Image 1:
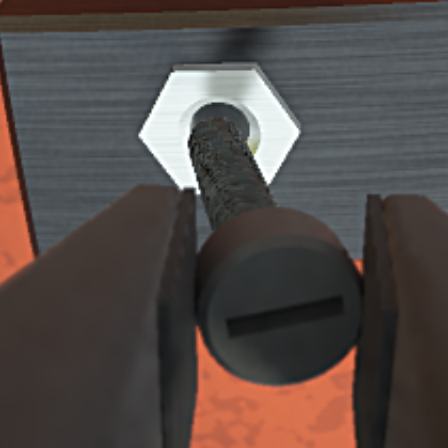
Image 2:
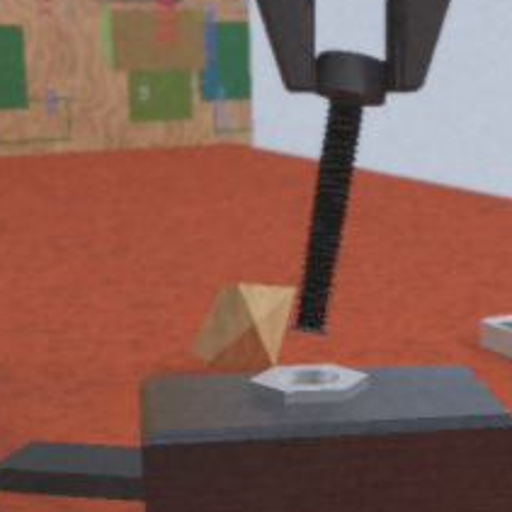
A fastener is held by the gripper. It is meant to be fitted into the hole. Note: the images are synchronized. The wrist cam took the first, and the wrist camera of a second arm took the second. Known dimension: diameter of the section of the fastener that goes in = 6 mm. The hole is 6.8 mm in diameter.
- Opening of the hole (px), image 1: (218, 134)
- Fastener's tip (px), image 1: (215, 143)
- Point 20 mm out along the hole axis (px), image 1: (201, 235)
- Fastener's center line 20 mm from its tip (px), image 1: (240, 207)
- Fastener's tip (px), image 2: (308, 332)
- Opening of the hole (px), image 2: (309, 377)
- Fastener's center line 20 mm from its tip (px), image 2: (330, 201)
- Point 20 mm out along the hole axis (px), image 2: (306, 245)
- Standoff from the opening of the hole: 6.4 mm
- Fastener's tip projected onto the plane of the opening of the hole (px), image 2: (309, 373)
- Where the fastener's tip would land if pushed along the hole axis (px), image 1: (220, 115)
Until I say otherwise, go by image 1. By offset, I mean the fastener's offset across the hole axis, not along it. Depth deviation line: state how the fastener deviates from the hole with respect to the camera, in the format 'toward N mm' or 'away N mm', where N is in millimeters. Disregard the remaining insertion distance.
toward 2.4 mm
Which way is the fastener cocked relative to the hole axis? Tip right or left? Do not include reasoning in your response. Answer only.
Left
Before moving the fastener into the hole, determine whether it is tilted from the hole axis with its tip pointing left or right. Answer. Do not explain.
Left
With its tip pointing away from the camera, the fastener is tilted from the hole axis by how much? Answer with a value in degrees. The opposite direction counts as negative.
14.7
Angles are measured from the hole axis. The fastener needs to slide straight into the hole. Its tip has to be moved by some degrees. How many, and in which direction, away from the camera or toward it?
14.7 degrees, toward the camera.
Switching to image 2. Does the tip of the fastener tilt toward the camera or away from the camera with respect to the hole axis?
Toward
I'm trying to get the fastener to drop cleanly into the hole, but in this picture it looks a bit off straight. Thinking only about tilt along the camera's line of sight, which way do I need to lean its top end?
Toward the camera
